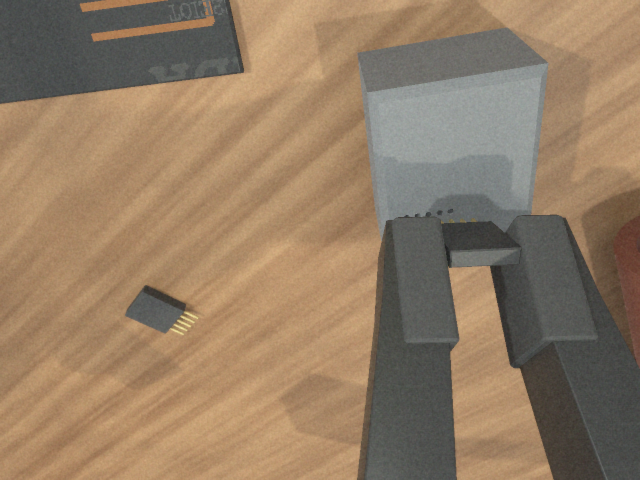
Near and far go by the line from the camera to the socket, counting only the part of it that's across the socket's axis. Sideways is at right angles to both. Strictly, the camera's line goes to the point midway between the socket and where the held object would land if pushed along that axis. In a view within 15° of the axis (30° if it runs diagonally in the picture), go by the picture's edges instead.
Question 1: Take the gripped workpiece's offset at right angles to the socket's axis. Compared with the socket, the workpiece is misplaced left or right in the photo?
Right
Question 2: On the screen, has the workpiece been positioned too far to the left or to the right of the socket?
It has been positioned too far to the right.
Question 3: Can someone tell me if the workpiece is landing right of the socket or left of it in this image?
It's landing right of it.
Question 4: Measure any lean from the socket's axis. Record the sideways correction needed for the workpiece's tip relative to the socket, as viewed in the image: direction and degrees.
Right, 9°
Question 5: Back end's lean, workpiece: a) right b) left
a
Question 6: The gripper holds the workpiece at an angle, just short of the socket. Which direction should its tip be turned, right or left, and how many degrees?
Right, 9 degrees
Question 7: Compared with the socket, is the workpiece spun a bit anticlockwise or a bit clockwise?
clockwise
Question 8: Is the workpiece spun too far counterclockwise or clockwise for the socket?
Clockwise
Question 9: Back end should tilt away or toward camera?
away
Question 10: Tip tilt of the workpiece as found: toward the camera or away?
As found, the tip is tilted 13° away from the camera.
